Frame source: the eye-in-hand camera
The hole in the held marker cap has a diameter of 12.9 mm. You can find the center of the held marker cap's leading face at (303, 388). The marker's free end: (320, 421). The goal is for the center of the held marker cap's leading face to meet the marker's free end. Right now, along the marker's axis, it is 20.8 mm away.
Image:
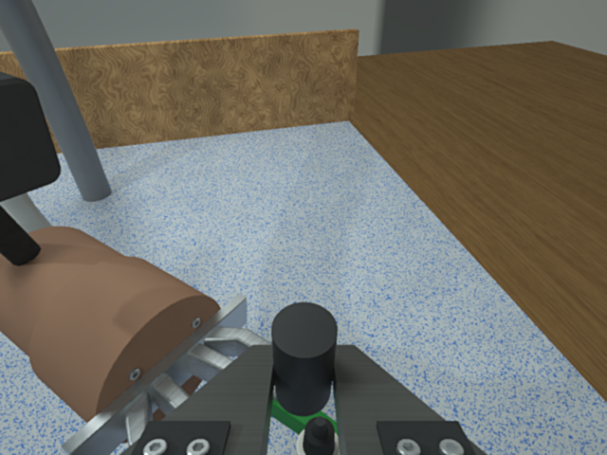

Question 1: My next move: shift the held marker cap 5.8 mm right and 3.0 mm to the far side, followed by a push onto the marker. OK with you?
Not yet. Swing the held marker cap's back end 8° to the far side, pivoting on its leading end. Then make that move, and guide it straight on.
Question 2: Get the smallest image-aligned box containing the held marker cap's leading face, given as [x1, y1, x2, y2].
[275, 363, 330, 416]
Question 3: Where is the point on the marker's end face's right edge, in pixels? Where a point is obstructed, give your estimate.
(325, 421)
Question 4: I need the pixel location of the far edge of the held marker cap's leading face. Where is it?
(304, 363)
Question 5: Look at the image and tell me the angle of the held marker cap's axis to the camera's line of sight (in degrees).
28°
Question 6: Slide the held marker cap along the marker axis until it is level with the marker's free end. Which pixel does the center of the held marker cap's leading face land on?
(302, 428)
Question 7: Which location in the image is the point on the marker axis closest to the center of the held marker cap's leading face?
(322, 381)
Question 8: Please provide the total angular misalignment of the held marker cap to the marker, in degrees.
8°
